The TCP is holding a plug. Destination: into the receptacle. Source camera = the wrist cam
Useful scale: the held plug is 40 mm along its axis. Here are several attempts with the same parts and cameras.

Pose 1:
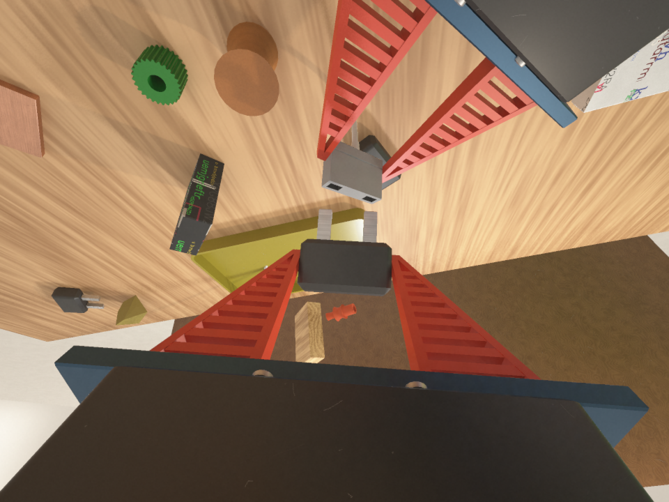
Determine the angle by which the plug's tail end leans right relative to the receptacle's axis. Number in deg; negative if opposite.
0
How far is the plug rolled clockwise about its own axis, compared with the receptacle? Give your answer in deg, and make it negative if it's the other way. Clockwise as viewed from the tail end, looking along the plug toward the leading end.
-33
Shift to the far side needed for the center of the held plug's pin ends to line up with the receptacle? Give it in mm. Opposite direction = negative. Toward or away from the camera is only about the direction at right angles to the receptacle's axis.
4.2
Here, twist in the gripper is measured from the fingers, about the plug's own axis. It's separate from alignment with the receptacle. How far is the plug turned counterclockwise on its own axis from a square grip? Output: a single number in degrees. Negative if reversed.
0

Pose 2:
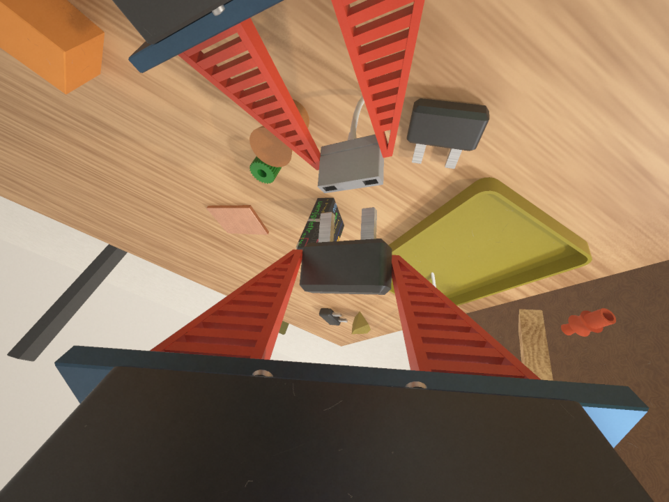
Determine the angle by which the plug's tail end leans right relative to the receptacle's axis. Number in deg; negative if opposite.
0
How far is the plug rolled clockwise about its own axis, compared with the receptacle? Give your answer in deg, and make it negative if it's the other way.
0
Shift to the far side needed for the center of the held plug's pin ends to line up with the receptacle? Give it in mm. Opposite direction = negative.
0.0
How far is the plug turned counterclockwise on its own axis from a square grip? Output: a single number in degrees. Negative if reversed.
23

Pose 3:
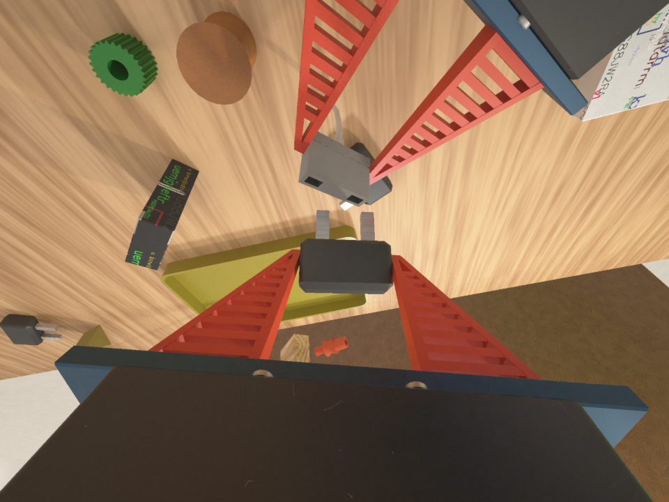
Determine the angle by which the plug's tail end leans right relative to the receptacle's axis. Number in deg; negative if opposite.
3
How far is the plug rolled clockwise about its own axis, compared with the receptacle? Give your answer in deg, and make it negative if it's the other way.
-29
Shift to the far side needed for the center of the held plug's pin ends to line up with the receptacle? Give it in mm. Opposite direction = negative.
-16.4
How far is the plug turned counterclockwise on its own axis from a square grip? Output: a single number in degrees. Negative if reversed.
-5

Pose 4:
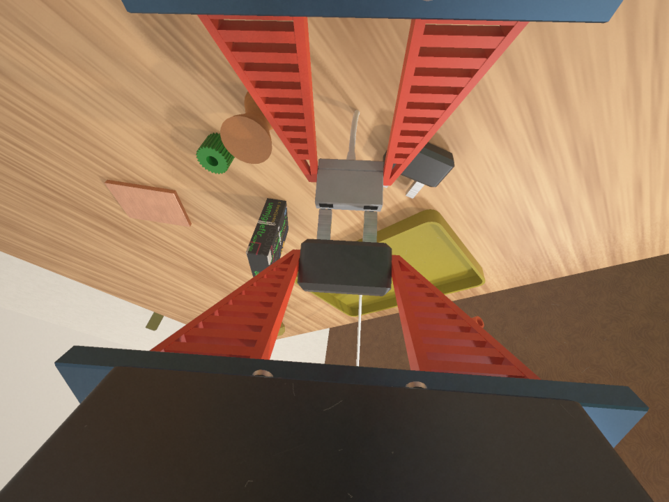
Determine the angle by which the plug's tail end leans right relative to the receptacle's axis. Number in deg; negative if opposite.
0
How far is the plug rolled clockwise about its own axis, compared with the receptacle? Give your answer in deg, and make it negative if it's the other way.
0
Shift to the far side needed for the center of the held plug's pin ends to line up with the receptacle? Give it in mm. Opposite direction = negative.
0.0
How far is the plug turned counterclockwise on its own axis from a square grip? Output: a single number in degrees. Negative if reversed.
0

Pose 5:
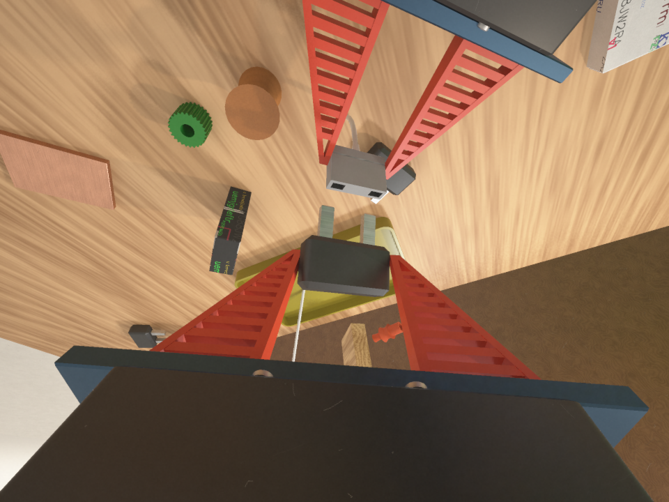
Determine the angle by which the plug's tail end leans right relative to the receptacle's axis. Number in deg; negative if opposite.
-4
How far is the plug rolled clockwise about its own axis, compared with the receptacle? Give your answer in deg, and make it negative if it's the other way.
1
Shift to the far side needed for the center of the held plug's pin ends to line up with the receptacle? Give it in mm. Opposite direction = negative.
8.5
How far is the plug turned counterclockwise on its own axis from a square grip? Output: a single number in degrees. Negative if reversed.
-22

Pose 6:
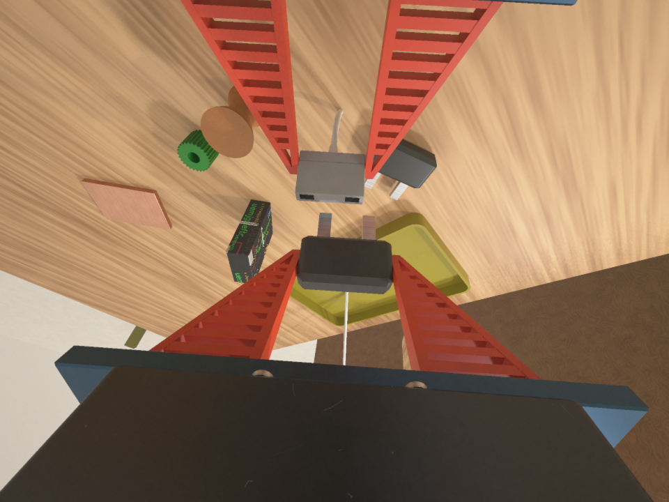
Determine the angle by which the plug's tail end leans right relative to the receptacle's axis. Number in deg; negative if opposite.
0
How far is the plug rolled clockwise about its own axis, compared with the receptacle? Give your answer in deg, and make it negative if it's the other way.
0
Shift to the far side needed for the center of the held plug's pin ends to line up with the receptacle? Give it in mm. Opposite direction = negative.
-9.9
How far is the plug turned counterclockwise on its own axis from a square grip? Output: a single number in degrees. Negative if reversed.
-2

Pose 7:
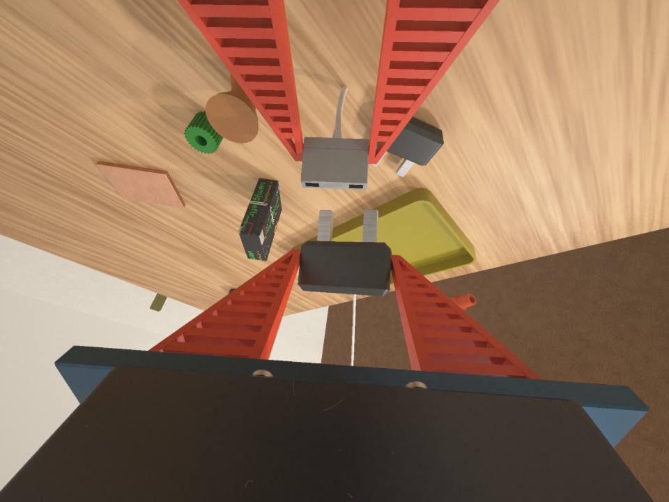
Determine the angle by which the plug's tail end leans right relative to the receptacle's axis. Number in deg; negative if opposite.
-1
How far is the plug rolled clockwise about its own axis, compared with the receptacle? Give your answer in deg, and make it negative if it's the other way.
-12
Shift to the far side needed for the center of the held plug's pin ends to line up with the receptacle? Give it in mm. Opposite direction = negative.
1.6
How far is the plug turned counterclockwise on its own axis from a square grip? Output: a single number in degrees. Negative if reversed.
12
